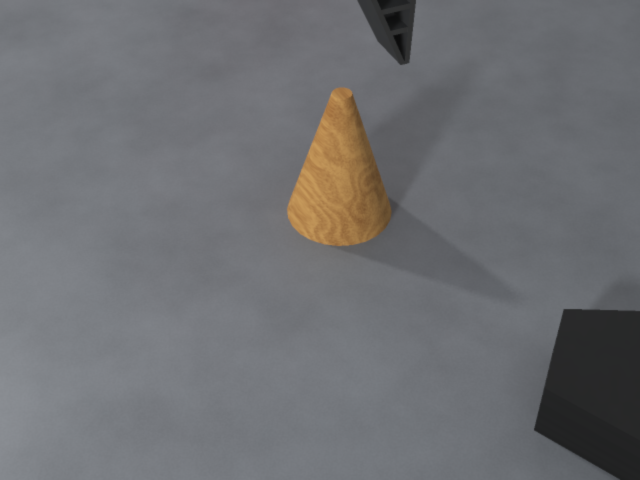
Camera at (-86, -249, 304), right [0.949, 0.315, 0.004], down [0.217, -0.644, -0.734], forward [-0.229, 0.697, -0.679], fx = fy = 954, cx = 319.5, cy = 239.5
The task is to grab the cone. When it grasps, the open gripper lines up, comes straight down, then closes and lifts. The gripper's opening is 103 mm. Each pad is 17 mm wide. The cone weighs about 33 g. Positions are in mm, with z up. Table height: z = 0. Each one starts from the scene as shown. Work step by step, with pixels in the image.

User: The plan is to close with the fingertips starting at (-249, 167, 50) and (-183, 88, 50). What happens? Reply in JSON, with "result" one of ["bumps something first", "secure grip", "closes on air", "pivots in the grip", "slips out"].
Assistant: Open fingertips: (274, 15) and (349, 124)
Their height above the table: 50 mm
Way in: a finger hits the cone at (339, 99).
Answer: {"result": "bumps something first"}

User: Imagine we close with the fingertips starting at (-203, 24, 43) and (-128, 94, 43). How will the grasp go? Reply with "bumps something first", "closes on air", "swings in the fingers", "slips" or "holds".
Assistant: Open fingertips: (257, 216) and (472, 153)
Their height above the table: 43 mm
Way in: clear.
Between the pads: nothing. They close 14 mm to the side of it.
Answer: closes on air

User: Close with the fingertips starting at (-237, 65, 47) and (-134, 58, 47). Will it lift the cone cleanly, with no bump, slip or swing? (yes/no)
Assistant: Open fingertips: (220, 135) and (441, 192)
Their height above the table: 47 mm
Way in: clear.
Between the pads: nothing. They close 5 mm to the side of it.
Answer: no
